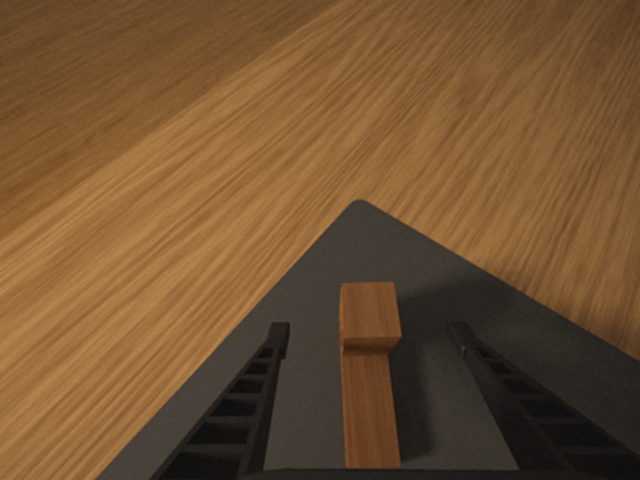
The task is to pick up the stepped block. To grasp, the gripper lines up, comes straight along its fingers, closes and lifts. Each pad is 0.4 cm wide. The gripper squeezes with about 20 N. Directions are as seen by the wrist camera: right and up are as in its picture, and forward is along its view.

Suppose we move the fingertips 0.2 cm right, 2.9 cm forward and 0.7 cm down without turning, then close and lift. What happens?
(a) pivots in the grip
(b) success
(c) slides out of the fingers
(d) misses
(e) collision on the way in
b

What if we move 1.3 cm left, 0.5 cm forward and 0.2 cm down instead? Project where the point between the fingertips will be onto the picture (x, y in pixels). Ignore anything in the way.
[341, 328]

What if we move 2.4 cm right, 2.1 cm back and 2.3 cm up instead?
[428, 286]

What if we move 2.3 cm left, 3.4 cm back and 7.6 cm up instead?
[323, 159]

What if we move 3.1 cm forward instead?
[359, 313]

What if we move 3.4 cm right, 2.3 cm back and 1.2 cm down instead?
[455, 369]
